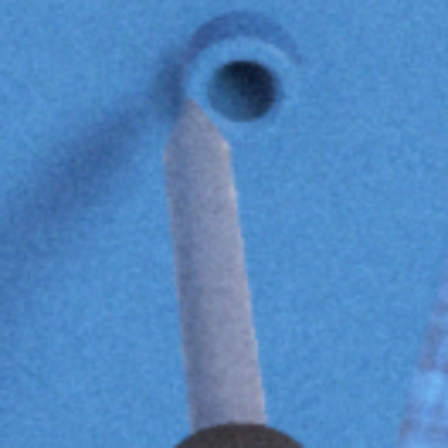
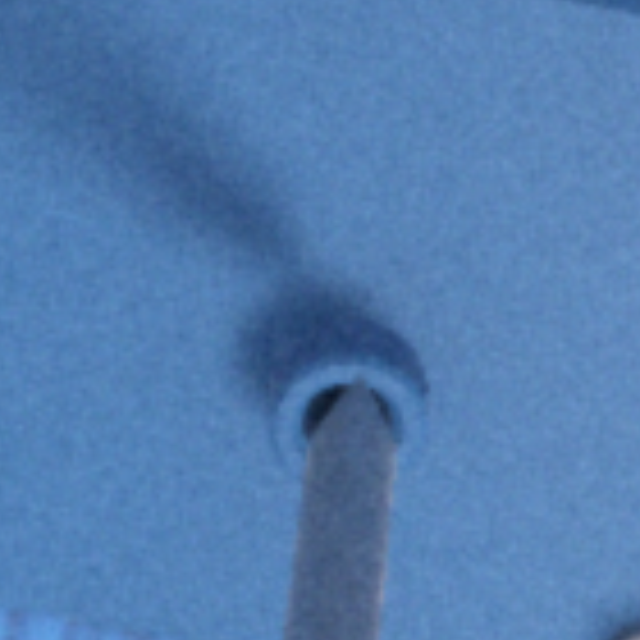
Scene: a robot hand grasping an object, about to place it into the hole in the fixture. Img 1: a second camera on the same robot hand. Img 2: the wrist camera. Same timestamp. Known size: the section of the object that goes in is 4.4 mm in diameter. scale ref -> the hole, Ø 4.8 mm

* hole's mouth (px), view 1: [241, 95]
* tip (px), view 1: [190, 101]
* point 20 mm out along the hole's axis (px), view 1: [249, 248]
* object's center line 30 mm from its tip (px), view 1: [222, 371]
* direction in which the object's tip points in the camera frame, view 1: [-0.08, -0.68, 0.73]
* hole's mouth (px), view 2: [347, 428]
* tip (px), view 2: [359, 382]
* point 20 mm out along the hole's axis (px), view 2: [348, 639]
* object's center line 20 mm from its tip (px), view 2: [334, 611]
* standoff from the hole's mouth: 1.5 mm
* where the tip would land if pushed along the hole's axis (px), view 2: [359, 368]
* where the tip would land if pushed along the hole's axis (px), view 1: [190, 91]

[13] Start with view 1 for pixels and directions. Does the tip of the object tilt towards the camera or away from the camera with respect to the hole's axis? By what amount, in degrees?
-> towards, 4°

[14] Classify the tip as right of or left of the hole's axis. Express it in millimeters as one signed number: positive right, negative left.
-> -3.6

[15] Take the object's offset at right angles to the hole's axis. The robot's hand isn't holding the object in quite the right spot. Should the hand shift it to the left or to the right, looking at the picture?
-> It should shift it to the right.

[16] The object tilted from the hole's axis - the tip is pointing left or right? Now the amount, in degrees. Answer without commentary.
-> left, 3°

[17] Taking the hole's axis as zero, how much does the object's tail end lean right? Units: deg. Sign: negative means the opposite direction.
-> 3

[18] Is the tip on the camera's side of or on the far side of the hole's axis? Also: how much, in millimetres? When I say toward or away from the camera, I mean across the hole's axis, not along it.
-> camera's side, 0.5 mm
